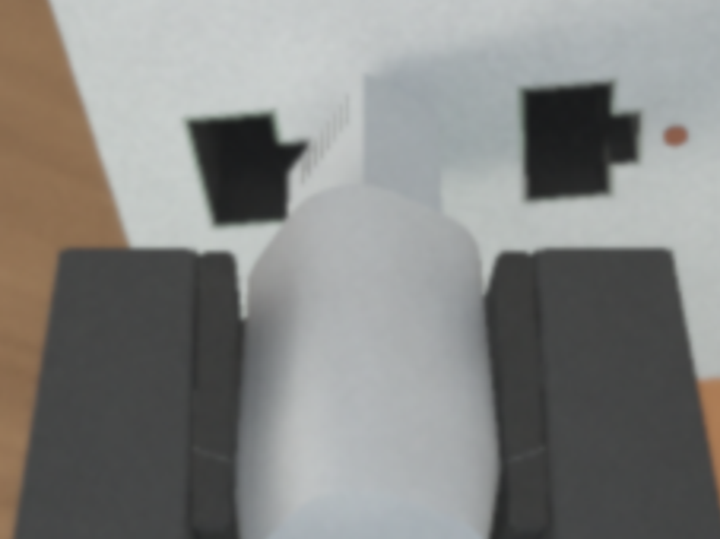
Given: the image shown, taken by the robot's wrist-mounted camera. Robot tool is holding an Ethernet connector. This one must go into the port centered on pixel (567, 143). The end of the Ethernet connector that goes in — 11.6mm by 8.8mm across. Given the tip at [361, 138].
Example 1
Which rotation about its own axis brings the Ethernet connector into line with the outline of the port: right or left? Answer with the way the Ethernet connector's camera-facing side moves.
left
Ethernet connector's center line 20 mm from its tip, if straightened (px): [361, 326]
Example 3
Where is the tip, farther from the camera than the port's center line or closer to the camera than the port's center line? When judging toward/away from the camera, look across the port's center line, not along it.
closer
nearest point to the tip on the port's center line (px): [568, 150]
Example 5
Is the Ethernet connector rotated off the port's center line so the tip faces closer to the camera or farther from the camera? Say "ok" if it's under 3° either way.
ok
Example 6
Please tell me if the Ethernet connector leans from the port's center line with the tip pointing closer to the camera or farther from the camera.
farther
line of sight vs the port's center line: 42.0°
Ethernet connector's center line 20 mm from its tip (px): [363, 318]
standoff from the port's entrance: 0.9 mm
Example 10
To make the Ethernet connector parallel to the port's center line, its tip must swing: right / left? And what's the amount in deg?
0.5° right
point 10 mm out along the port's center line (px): [579, 231]
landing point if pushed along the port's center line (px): [361, 131]
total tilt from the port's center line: 2.3°
